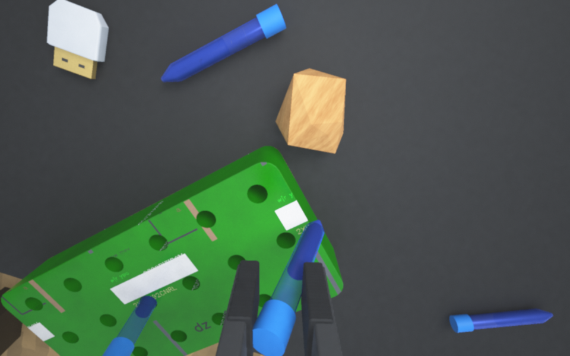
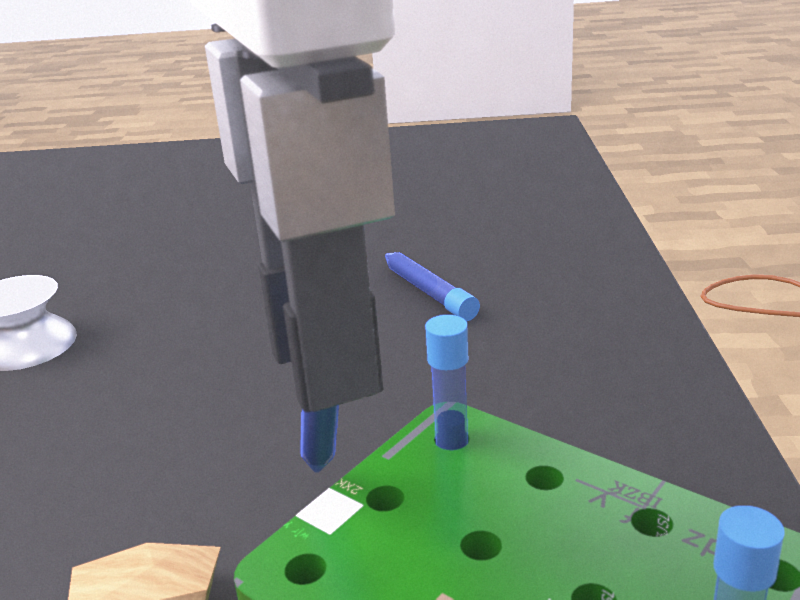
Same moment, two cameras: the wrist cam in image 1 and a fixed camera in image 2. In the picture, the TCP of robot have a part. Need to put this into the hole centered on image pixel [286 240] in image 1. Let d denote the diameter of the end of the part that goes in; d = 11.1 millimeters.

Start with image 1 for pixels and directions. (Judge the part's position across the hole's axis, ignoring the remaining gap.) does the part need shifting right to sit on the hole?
no

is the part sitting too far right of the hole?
yes

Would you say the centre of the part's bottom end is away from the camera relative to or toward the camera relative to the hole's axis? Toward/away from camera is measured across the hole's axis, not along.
toward

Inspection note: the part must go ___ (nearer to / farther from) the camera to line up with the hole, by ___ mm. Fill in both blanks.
Farther from, 13.6 mm

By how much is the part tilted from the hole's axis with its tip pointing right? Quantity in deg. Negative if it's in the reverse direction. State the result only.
19

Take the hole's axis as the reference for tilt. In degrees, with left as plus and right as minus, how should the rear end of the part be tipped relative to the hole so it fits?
-19°
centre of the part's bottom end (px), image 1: [318, 221]
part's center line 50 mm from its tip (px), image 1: [293, 279]
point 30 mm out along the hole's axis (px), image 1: [286, 272]
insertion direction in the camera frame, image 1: [0.01, -0.35, 0.94]
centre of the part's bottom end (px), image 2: [316, 469]
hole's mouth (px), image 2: [385, 498]
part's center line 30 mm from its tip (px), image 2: [320, 412]
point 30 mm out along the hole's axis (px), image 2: [377, 421]
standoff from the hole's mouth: 4.0 mm
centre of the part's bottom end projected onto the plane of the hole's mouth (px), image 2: [318, 478]
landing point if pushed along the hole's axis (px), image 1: [317, 218]

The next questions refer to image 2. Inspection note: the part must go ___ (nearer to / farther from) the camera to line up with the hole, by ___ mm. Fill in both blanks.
Nearer to, 14.1 mm

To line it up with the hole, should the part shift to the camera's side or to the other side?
the camera's side
